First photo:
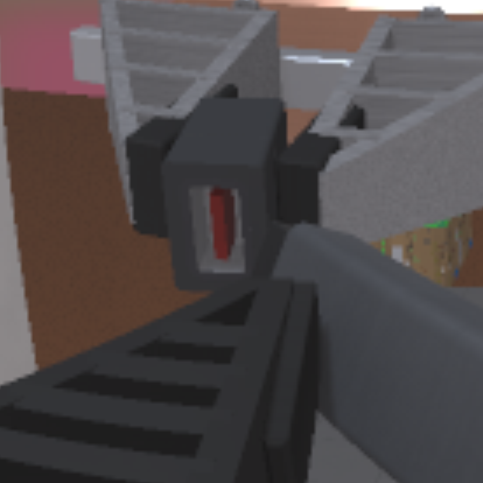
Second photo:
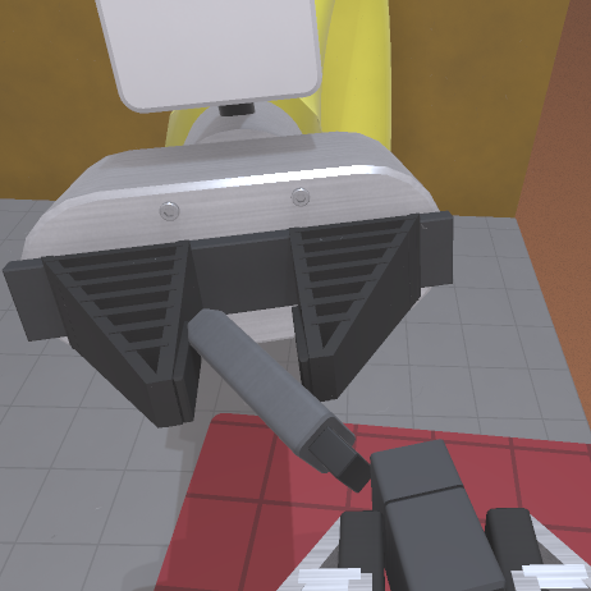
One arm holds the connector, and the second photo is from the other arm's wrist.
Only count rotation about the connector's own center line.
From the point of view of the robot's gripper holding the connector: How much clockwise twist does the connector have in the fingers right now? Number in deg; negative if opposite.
24

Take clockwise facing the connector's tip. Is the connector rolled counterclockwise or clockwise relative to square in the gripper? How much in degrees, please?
24 degrees counterclockwise

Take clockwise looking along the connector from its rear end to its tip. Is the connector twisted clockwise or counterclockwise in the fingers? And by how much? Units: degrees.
24 degrees clockwise

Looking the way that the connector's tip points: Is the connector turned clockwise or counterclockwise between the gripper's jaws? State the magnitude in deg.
24 degrees clockwise
